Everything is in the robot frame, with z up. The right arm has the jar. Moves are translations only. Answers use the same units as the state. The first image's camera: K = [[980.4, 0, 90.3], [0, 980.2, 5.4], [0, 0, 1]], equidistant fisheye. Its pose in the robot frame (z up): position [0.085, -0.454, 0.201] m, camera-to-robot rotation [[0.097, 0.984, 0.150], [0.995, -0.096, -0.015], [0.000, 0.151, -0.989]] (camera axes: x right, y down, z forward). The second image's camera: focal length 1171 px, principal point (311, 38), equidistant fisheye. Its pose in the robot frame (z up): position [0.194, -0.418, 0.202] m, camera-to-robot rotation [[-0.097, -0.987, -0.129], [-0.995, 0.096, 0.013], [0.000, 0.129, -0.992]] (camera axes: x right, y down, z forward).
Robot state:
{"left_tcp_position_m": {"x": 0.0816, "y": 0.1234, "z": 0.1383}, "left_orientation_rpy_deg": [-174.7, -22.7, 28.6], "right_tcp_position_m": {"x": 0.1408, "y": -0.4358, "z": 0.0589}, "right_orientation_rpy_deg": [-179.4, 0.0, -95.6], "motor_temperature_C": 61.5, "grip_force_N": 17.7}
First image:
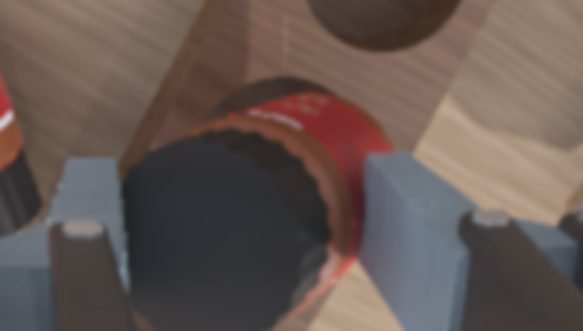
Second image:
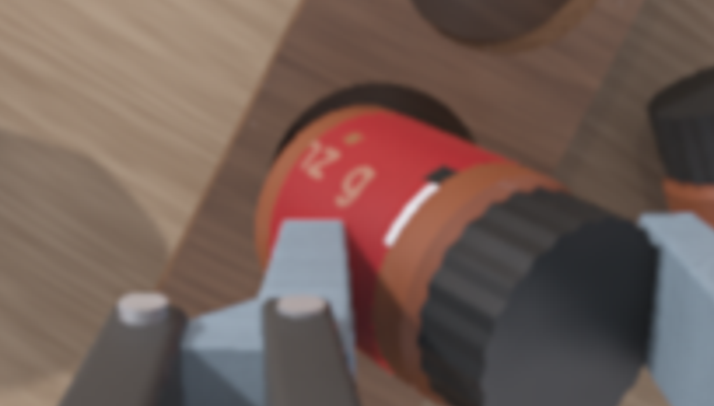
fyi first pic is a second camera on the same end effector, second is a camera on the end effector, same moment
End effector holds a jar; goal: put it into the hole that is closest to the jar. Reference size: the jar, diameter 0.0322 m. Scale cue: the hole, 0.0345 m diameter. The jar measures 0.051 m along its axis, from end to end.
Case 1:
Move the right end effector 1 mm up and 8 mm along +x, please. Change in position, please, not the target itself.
{"x": 0.0080, "y": 0.0000, "z": 0.0010}

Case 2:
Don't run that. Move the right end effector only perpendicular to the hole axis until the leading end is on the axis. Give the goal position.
{"x": 0.1404, "y": -0.4417, "z": 0.0589}
